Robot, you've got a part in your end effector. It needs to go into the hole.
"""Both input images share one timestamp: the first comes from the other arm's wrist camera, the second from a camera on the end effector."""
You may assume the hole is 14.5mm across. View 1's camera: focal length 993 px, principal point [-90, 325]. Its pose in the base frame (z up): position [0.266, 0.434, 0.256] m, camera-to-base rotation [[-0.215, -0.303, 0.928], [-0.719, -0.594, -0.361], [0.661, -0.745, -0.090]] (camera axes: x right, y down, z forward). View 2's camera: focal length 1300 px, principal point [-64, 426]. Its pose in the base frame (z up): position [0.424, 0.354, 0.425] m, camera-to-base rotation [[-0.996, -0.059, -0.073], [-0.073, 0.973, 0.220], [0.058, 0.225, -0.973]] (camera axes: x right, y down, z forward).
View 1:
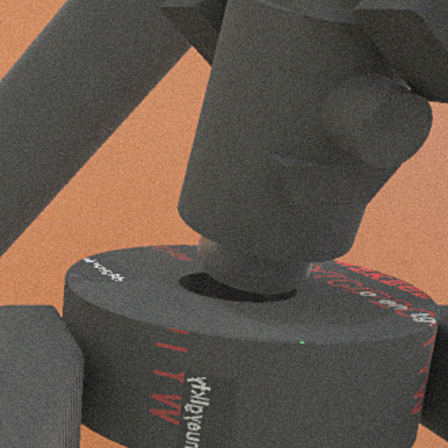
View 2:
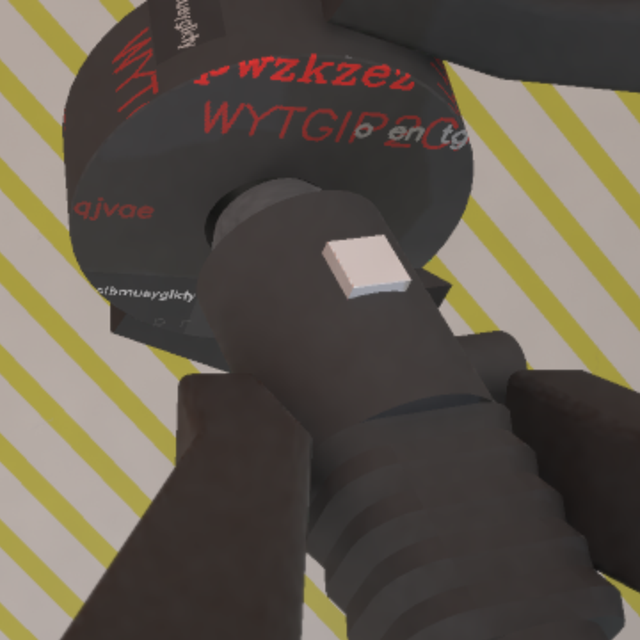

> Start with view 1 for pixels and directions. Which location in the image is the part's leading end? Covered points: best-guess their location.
[249, 271]
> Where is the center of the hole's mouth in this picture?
[236, 286]
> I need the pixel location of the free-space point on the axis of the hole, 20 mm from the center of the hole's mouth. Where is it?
[255, 127]
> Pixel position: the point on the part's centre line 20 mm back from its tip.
[293, 121]
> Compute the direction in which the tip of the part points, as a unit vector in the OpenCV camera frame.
[-0.09, 0.85, 0.52]
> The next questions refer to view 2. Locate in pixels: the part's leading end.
[265, 218]
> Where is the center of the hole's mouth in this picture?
[267, 222]
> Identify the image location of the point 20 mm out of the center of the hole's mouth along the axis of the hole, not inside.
[294, 358]
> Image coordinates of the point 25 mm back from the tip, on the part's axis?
[357, 389]
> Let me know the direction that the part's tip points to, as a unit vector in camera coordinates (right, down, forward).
[-0.23, -0.79, 0.56]
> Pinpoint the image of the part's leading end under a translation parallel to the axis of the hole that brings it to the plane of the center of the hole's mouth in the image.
[263, 208]
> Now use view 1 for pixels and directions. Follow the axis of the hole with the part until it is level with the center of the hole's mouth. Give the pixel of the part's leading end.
[247, 283]
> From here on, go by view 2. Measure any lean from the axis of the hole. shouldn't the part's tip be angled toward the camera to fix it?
no
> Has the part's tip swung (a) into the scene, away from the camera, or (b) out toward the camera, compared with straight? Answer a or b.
b
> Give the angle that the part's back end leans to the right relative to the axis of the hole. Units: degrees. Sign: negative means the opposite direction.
13
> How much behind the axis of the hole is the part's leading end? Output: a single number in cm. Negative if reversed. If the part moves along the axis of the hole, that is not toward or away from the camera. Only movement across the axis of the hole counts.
-0.25
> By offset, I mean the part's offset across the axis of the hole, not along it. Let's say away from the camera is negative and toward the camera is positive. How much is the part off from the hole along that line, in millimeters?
+2.5 mm
